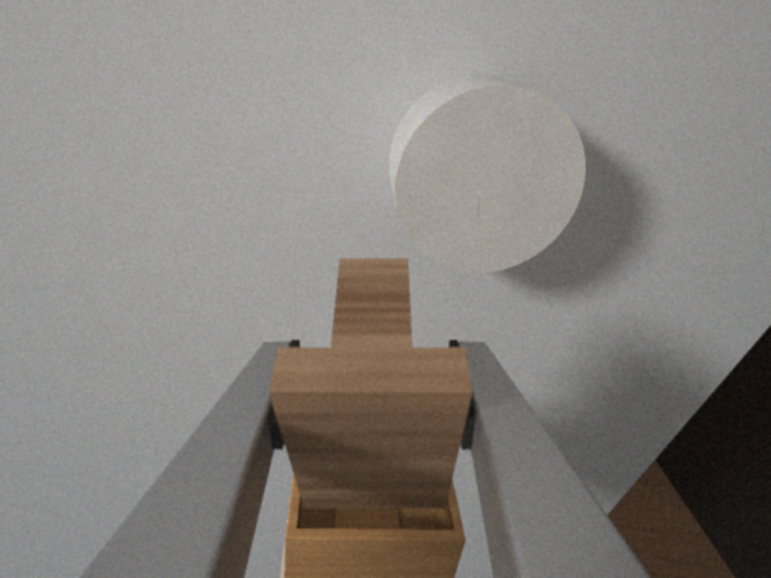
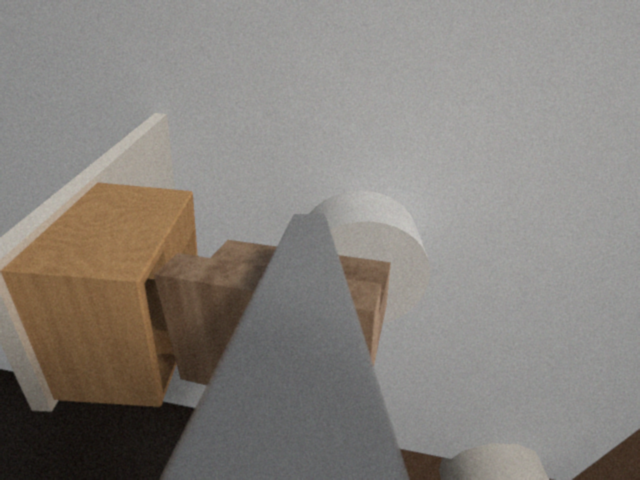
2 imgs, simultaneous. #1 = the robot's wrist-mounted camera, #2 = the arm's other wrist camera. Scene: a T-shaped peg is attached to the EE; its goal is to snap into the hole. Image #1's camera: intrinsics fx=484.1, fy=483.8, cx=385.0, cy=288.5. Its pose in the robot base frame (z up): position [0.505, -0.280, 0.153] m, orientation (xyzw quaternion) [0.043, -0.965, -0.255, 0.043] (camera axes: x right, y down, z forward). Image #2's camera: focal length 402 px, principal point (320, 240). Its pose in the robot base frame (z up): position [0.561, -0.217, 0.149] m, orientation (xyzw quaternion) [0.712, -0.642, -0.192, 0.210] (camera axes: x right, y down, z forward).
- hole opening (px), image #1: (373, 464)
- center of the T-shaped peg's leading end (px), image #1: (375, 442)
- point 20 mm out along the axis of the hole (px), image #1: (382, 400)
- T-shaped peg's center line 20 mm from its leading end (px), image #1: (374, 395)
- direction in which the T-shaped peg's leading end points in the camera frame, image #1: [0.00, 0.71, 0.71]
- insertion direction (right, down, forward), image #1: [-0.11, 0.87, 0.49]
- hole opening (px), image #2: (178, 292)
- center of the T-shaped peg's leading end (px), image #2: (203, 291)
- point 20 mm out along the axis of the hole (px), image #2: (260, 299)
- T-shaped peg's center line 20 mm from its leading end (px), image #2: (279, 304)
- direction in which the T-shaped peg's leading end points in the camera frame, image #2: [-0.96, -0.13, 0.23]
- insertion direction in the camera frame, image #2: [-0.99, -0.09, -0.05]
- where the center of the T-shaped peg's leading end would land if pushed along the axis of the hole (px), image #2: (179, 289)
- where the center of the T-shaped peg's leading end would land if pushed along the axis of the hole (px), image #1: (373, 459)
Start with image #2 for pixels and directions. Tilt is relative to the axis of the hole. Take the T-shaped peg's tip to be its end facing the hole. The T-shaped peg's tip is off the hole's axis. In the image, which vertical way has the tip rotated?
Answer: Up
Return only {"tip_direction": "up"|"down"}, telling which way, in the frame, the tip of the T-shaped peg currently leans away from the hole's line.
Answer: {"tip_direction": "up"}
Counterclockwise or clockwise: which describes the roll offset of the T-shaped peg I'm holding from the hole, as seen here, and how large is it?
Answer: Clockwise, 3°.
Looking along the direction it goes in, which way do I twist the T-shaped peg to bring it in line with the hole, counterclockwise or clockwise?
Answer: Twist it 3° counterclockwise.
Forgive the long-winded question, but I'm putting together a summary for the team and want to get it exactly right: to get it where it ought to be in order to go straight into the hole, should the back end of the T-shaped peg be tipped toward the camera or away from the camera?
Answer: Away
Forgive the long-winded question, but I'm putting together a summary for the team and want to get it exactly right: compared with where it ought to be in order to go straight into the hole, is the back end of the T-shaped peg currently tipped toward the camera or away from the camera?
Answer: Toward
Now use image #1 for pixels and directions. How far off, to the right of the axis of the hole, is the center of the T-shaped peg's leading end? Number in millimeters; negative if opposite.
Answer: -0.2
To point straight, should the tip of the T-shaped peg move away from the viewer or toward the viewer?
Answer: toward
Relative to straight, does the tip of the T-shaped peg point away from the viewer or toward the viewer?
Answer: away
